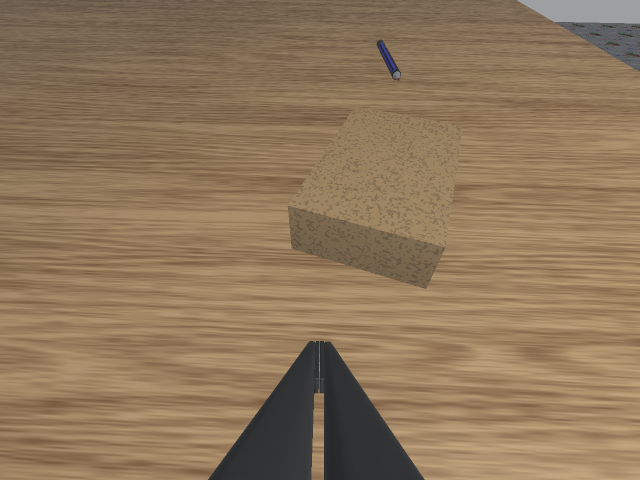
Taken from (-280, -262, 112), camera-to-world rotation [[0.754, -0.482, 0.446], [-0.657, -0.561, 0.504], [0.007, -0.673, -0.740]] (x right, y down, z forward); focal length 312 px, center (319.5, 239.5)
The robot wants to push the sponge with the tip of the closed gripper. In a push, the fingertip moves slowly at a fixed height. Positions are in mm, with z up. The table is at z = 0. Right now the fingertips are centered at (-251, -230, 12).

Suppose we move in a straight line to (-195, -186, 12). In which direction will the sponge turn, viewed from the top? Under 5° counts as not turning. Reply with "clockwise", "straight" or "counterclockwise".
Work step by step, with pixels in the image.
The push goes from (319, 346) to (348, 206).
In the image, it goes mostly up.
The center of mass is at (384, 182).
The push's line passes left of the center of mass.
Pushing up, left of the center of mass, turns it clockwise.
Answer: clockwise

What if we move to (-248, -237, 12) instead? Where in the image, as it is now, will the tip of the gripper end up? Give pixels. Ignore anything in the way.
(343, 356)

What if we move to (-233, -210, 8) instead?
(322, 283)

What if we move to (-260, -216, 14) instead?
(272, 329)

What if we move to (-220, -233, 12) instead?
(389, 298)
